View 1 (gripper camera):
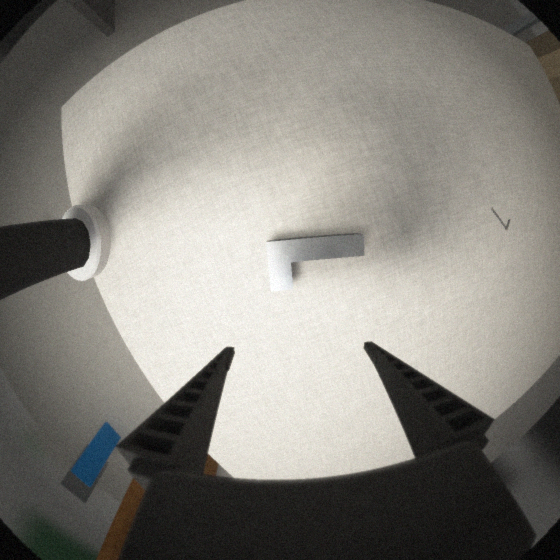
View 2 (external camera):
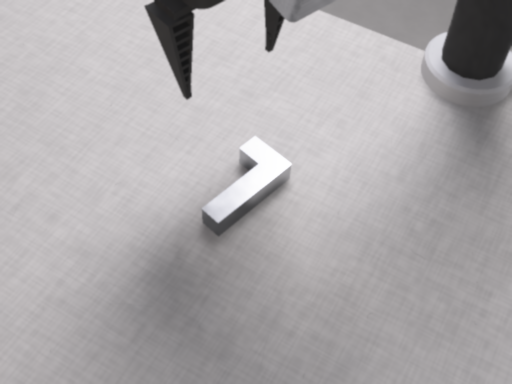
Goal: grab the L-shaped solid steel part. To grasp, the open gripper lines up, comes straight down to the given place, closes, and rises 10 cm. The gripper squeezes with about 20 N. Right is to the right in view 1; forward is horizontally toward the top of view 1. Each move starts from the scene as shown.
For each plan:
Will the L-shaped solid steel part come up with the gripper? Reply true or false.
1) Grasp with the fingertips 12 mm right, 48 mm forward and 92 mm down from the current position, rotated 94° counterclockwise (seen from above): true
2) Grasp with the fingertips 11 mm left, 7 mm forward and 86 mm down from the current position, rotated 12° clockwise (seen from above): false
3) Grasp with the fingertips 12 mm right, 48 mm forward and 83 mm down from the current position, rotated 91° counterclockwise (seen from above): true
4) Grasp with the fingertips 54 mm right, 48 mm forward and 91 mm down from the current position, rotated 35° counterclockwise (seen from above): false
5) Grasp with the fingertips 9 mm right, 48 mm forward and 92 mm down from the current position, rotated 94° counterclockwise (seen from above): true
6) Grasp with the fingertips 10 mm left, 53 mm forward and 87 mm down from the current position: false
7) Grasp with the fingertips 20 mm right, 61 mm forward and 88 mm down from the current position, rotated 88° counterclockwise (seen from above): true
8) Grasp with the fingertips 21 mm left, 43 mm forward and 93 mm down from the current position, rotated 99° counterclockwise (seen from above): false
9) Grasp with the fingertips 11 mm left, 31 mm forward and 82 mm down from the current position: true
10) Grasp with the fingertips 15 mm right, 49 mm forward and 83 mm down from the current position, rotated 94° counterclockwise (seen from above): true
